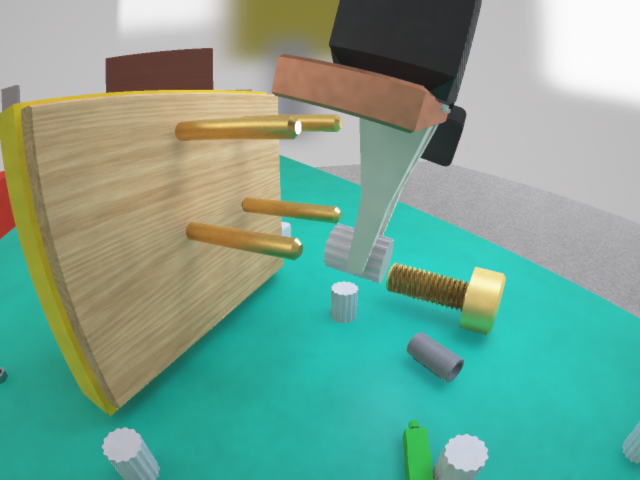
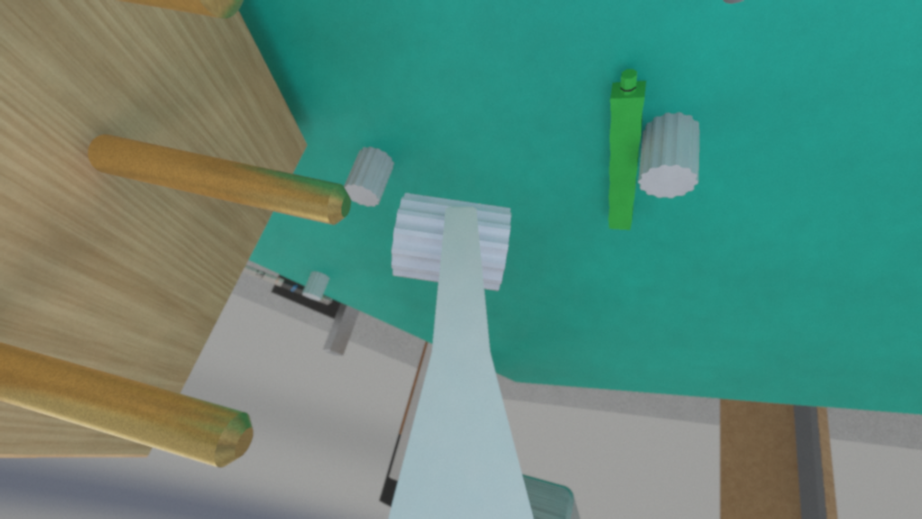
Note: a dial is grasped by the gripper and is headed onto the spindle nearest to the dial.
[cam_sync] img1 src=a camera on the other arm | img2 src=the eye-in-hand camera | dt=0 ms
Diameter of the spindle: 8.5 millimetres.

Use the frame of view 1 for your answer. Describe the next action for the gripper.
Tilt the dial's back end 8 deg up in the image, pivoting on its leading end. Shift the dial 3.8 mm down in the image and 1.1 mm farther from the camera. Then push it straight on.
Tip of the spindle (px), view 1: (300, 250)
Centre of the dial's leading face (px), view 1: (333, 245)
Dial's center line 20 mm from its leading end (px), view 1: (385, 261)
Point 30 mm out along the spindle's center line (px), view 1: (377, 263)
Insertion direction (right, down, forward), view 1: [-0.92, -0.14, 0.37]
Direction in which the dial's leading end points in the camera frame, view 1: [-0.89, -0.26, 0.38]
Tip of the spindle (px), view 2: (346, 206)
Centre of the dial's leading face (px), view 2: (400, 234)
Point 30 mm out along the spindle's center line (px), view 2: (488, 237)
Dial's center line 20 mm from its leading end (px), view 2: (501, 249)
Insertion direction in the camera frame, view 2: [-0.97, -0.22, 0.11]
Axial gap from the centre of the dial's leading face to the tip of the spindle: 13.1 mm
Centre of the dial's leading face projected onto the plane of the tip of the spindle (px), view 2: (338, 220)
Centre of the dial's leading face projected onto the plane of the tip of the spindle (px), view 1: (301, 240)
